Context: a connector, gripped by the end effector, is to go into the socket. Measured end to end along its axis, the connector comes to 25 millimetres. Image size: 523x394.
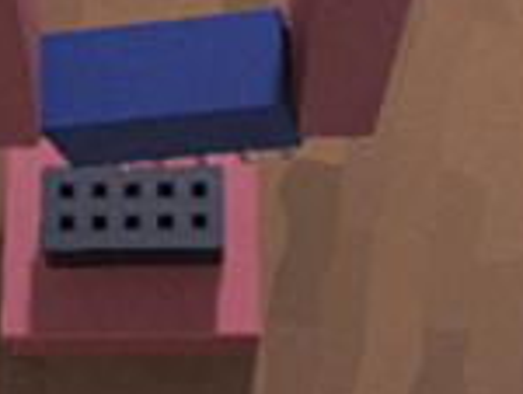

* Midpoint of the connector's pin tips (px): x=204, y=141
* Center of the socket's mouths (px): x=132, y=206
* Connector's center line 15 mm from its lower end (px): x=178, y=100
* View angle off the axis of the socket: 17 degrees
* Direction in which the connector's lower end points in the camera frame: [0.20, 0.31, 0.93]
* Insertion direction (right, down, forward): [0.01, 0.33, 0.94]
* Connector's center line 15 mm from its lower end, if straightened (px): x=204, y=97
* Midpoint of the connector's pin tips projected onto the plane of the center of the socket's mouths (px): x=204, y=250

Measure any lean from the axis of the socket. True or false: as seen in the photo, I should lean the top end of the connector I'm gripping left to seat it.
False

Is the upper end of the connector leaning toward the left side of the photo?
Yes

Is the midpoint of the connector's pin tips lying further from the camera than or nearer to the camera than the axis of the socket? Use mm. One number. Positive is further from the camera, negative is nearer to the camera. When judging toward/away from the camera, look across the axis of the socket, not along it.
-7.9

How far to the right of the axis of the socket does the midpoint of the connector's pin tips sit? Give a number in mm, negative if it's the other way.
10.4

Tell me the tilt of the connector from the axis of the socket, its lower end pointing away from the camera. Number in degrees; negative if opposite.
0

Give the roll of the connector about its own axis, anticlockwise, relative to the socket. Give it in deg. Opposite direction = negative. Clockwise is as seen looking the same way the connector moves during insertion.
1

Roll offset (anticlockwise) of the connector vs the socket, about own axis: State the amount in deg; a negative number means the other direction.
1

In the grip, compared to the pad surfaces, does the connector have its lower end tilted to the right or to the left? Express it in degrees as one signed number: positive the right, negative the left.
12
